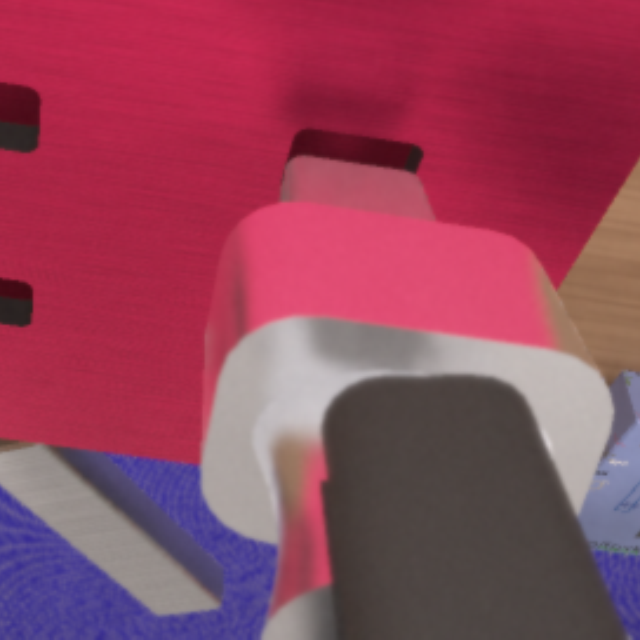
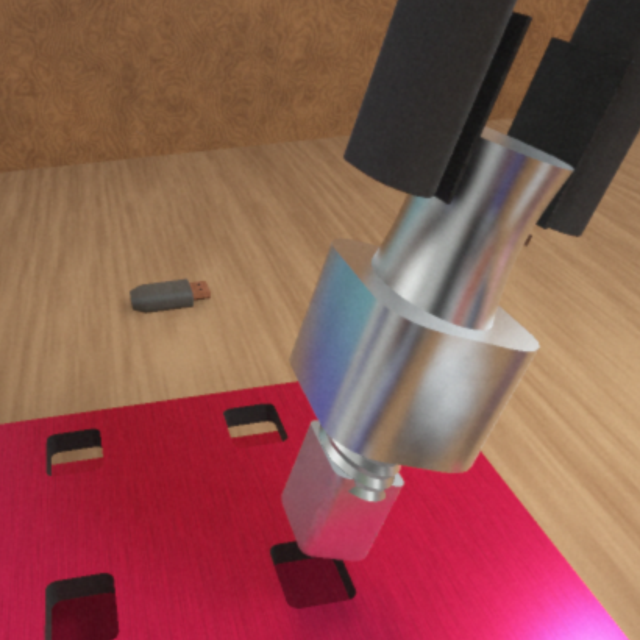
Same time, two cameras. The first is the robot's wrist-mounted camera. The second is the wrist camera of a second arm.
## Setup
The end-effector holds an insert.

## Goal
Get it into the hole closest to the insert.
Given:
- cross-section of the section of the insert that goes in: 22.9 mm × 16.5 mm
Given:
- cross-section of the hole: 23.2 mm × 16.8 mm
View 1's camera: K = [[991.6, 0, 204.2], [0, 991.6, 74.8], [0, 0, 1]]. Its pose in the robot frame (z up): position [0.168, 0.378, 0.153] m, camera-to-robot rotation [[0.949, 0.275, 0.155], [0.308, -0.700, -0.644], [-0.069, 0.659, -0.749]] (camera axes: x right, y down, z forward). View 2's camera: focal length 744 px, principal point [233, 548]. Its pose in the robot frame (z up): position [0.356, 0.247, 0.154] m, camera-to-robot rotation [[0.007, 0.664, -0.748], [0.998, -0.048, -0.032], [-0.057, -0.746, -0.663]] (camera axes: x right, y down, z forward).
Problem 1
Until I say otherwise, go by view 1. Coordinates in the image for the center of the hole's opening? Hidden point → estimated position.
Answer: [350, 168]
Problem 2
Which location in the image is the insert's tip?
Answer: [345, 204]
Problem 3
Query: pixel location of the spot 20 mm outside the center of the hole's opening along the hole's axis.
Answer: [355, 257]
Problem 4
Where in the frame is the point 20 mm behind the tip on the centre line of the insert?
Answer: [360, 269]
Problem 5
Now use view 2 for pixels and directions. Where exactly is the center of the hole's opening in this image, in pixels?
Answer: [311, 570]
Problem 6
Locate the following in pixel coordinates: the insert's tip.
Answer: [321, 528]
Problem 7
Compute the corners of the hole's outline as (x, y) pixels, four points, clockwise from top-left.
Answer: [267, 545], [331, 534], [359, 598], [289, 610]
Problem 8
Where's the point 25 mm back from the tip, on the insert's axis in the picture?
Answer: [362, 438]
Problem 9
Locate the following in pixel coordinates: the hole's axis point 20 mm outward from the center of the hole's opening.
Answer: [312, 505]
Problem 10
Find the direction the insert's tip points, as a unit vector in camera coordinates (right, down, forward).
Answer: [-0.28, 0.76, 0.59]
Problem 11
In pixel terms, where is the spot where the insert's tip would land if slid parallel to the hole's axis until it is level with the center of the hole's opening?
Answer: [320, 563]
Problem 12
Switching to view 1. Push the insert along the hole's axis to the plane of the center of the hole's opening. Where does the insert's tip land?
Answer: [343, 156]
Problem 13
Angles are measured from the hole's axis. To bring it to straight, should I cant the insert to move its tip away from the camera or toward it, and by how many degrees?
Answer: Tip toward the camera, 20°
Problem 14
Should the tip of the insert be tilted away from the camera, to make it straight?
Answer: No
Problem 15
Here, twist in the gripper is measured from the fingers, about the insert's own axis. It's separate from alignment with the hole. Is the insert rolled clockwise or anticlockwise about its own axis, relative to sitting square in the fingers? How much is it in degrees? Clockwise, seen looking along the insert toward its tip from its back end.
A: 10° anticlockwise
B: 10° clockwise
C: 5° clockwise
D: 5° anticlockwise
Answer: B
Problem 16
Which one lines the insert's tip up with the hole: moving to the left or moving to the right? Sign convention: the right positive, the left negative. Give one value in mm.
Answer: 1
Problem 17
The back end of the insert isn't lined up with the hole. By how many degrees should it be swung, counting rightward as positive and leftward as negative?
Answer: -5°
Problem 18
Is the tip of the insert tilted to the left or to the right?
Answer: The tip is tilted to the left.
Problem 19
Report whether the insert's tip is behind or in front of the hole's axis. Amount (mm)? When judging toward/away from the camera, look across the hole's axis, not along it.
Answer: 3 mm in front
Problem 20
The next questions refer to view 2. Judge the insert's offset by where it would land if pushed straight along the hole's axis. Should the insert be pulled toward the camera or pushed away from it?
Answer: pulled
